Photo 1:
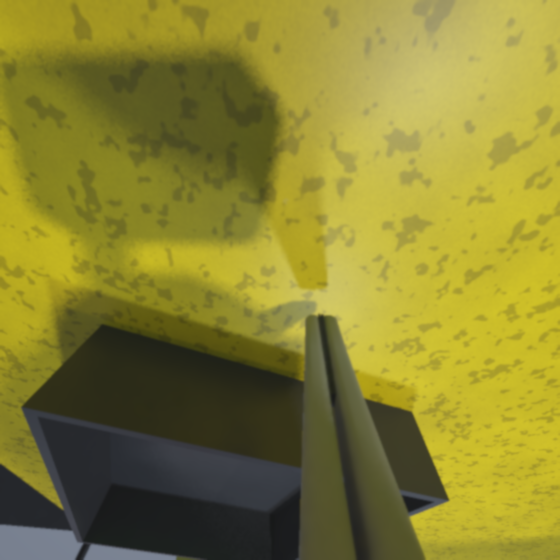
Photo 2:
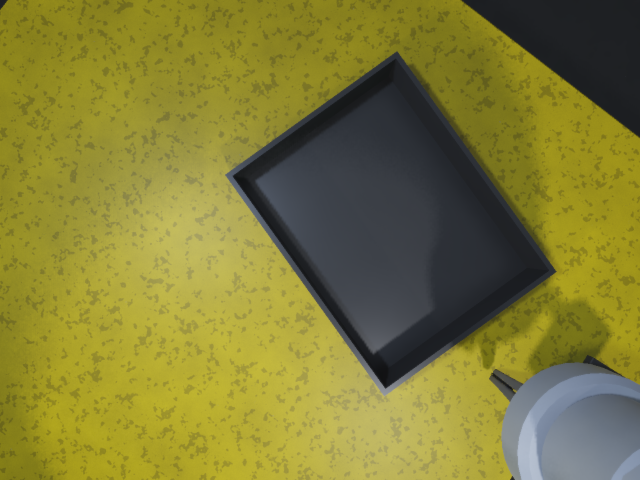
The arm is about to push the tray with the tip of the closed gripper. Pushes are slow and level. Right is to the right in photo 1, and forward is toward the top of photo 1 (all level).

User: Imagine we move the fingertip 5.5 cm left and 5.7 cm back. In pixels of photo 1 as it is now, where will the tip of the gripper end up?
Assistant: (194, 405)

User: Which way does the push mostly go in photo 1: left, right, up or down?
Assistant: left

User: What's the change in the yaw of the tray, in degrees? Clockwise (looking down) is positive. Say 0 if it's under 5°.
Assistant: -9

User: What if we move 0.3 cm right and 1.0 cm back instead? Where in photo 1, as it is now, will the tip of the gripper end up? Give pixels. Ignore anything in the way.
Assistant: (325, 340)

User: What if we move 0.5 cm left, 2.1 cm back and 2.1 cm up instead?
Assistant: (304, 415)
